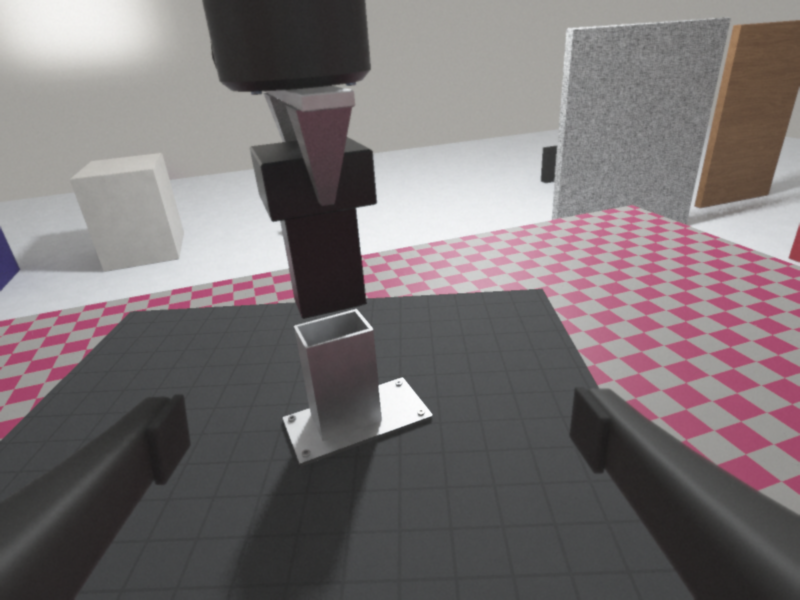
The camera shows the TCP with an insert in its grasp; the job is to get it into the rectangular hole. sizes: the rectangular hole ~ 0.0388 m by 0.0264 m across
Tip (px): (330, 303)
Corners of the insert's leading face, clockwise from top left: (296, 301), (353, 289), (364, 305), (304, 318)
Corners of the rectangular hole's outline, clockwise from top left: (296, 326), (355, 310), (369, 328), (307, 346)
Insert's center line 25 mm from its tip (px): (324, 264)
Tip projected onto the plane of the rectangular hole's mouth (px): (333, 328)
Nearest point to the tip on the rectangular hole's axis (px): (329, 302)
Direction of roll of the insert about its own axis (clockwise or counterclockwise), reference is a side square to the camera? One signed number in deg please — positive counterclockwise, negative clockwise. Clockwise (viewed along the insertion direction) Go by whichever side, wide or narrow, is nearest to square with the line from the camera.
9
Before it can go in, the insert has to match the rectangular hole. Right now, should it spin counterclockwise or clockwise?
counterclockwise
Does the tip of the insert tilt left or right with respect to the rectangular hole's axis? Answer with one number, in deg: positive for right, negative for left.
0
